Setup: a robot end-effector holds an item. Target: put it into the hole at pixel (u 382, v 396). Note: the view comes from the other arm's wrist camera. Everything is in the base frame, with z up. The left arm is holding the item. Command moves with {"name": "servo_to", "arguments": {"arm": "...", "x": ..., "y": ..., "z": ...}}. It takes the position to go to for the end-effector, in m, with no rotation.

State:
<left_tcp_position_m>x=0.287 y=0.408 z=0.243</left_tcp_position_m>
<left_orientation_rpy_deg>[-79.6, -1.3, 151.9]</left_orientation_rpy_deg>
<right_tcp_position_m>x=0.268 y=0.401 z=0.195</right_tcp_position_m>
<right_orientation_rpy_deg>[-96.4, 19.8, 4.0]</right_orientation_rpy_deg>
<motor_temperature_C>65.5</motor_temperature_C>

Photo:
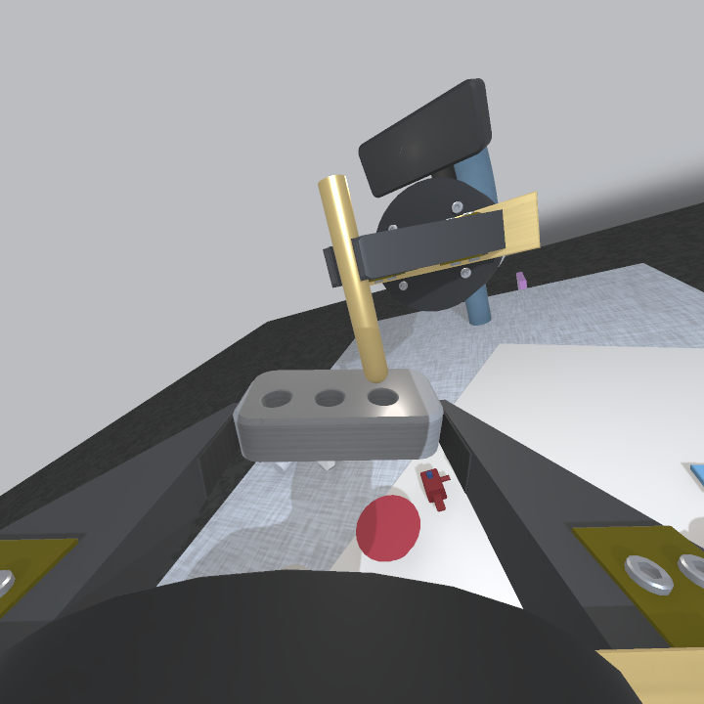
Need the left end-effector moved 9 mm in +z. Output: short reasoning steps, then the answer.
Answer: Now at x=0.287 y=0.408 z=0.243
Move by x=0.000 y=0.000 z=0.009
x: 0.287 + 0.000 = 0.287
y: 0.408 + 0.000 = 0.408
z: 0.243 + 0.009 = 0.252
So: {"name": "servo_to", "arguments": {"arm": "left", "x": 0.287, "y": 0.408, "z": 0.252}}
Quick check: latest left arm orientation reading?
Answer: [-79.6, -1.3, 151.9]
